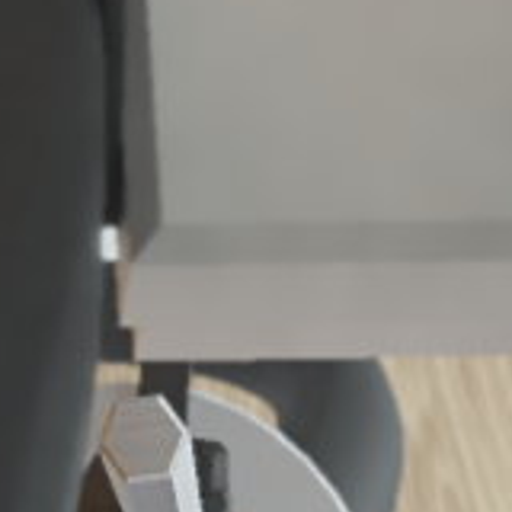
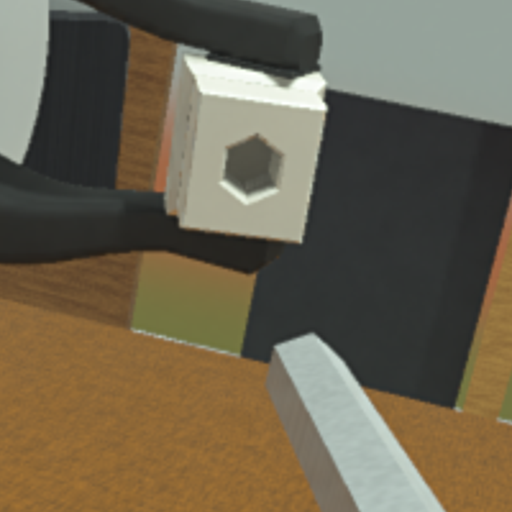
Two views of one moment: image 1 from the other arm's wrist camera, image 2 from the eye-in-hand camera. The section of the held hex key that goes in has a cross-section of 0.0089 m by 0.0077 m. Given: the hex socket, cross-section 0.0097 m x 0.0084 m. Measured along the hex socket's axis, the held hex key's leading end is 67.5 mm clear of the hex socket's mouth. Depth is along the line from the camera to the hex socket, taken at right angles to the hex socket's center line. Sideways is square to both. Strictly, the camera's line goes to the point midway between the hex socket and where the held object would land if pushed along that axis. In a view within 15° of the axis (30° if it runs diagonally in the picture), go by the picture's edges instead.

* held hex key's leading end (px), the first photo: (142, 438)
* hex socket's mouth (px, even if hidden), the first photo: (304, 190)
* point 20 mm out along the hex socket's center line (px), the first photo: (262, 289)
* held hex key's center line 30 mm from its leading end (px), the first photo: (158, 494)
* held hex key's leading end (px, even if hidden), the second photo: (302, 370)
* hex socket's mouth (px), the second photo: (252, 169)
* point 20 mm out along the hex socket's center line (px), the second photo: (266, 204)
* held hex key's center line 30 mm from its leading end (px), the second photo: (354, 463)
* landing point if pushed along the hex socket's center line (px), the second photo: (245, 204)
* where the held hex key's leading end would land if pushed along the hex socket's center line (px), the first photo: (210, 195)
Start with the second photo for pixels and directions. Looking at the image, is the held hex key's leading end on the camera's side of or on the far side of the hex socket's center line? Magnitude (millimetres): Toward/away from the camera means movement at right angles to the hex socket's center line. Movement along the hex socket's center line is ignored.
far side, 4.7 mm
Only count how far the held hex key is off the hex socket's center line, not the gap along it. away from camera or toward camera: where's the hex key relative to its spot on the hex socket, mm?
away from camera, 4.7 mm
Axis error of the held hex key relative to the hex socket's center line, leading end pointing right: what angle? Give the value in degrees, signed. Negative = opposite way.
-3
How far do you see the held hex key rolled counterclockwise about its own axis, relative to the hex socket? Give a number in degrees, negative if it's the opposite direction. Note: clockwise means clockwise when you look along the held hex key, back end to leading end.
-5
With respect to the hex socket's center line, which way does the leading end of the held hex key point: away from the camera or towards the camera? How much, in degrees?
away, 6 degrees
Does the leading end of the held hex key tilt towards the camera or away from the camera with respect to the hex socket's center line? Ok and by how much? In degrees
away, 6 degrees
